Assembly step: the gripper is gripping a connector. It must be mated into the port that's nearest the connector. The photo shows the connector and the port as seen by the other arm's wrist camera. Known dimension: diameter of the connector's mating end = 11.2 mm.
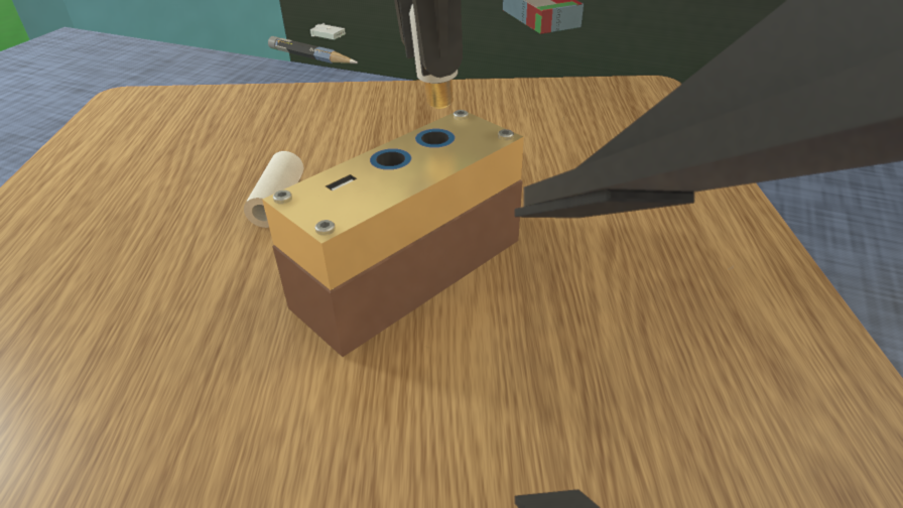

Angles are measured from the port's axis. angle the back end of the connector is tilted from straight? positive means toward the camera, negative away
+4°

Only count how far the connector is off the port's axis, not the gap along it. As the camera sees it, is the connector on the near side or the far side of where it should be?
the far side

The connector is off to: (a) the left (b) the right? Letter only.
b

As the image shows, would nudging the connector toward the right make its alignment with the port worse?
Yes

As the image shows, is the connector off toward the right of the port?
Yes

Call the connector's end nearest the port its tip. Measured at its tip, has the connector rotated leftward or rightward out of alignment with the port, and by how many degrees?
Rightward, 4°

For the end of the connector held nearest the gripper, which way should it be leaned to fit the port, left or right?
right

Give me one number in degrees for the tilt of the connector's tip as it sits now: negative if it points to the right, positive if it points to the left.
-4°
